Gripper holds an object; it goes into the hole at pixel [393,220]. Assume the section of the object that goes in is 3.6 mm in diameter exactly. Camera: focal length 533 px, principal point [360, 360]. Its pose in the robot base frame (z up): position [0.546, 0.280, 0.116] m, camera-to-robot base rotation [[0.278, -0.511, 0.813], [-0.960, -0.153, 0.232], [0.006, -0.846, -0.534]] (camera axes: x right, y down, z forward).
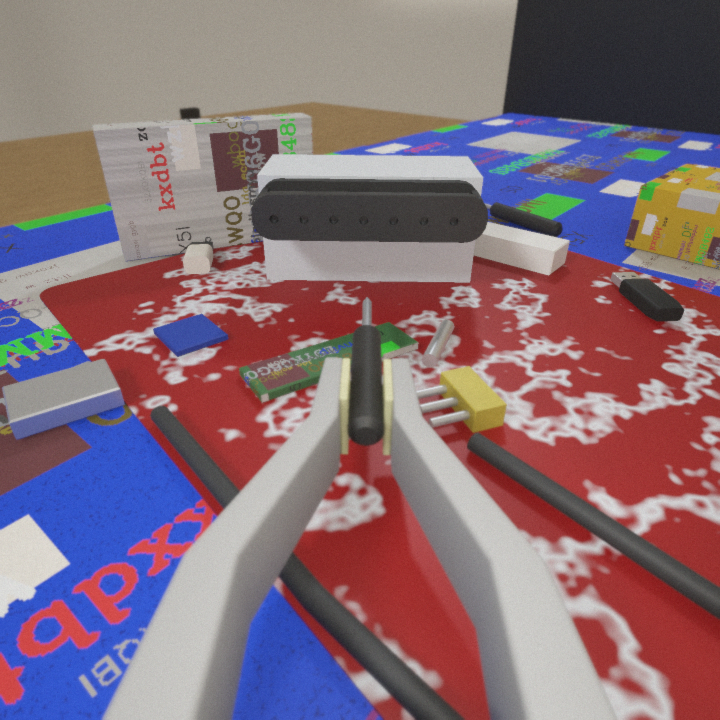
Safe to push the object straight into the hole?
Not yet. Swing the object's back end 2 degrees away from the viewer, pivoting on its tip. Shift the object 12.7 mm to the right and 20.3 mm toward the viewer. Then push it straight in.
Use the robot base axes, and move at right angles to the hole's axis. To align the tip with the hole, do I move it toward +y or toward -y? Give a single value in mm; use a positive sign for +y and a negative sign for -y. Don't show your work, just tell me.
-11.0
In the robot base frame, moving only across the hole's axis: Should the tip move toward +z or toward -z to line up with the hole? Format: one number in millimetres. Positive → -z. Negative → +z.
-21.1
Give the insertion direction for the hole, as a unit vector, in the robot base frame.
[0.97, 0.26, 0.00]
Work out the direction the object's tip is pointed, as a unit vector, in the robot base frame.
[0.96, 0.26, -0.04]
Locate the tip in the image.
[367, 297]
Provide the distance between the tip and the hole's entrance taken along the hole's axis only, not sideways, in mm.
35.9 mm
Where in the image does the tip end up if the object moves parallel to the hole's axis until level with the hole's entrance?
[367, 264]
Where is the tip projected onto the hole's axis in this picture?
[396, 249]
